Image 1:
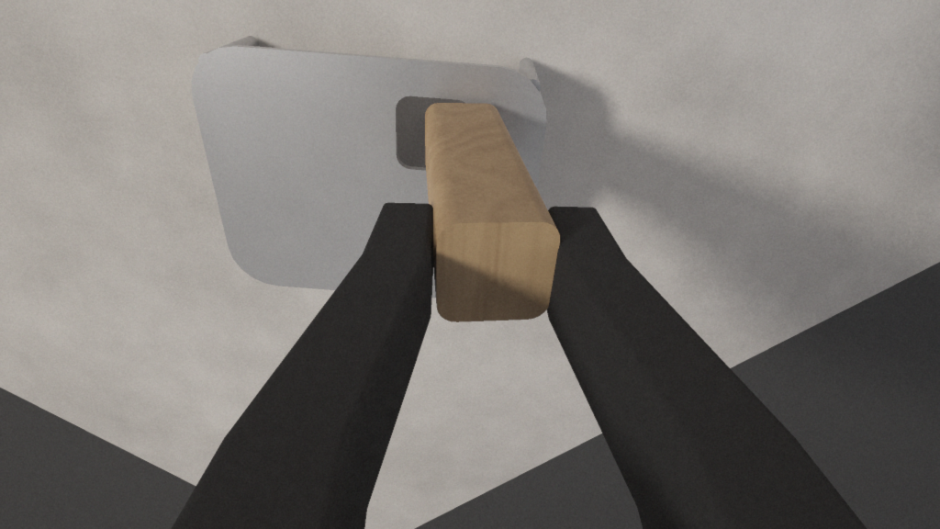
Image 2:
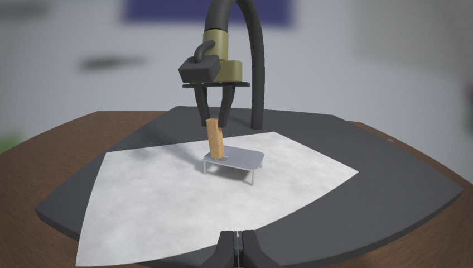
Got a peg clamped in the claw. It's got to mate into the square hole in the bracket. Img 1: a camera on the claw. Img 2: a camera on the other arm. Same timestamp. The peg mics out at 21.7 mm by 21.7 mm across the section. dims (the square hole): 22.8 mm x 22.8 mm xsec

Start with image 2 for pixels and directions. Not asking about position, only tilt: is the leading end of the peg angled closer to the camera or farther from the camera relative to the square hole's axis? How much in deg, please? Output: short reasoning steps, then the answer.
If it were straight, the peg would be seen about 65° from end-on
It's seen about 68° from end-on
Its rear end leans 68 - 65 = 3° farther from the camera, so its leading end points closer to the camera
Answer: 3° closer

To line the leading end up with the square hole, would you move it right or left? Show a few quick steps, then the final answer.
Leading end at (217, 156), square hole at (222, 158)
Gap along the axis ≈ 2.7 mm
Pushed straight in, it lands at (217, 157)
Its miss has a component of 4.4 px left
Scale that way ≈ 0.53 px/mm
Offset = 4.4 / 0.53 = 8.3 mm
Answer: Right

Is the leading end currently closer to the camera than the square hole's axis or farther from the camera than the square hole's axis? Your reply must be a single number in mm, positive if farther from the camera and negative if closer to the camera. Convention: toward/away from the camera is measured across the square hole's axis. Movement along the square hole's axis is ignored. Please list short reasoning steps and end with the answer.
Image 2: leading end at (217, 156), square hole at (222, 158)
Image 1: leading end at (461, 139), square hole at (433, 135)
Let g be the gap along the axis, d the offset away from image 2's camera, and s the offset to the right in image 2
s ≈ -8.3 mm
In image 2 it looks 3.7 mm out along the axis: 0.9 g + 0.44 d + 0.01 s = 3.7
In image 1 it looks 8.4 mm across the axis (right is positive): 0.62 d - 0.78 s = 8.4
Solving: g = 2.7 mm, d = 3.1 mm
Answer: 3.1

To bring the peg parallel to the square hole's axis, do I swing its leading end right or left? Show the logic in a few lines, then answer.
Leading end at (217, 156)
50 mm back along its center line: (214, 130)
If it were straight, that would be at (218, 130)
The difference has a component of 3.6 px left
At about 0.55 px/mm, that's 3.6 / 0.55 = 6.5 mm
Its rear end leans asin(6.5 / 50) = 7° that way, so its leading end points right
Answer: Left
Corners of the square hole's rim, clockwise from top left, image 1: (395, 94), (472, 101), (467, 173), (396, 168)
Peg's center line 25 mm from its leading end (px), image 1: (470, 173)
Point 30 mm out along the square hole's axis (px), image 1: (420, 174)
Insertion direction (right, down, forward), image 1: [0.04, -0.55, 0.84]
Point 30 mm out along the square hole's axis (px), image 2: (222, 143)
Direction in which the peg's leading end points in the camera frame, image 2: [0.09, 0.96, 0.26]
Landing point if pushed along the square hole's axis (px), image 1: (461, 136)
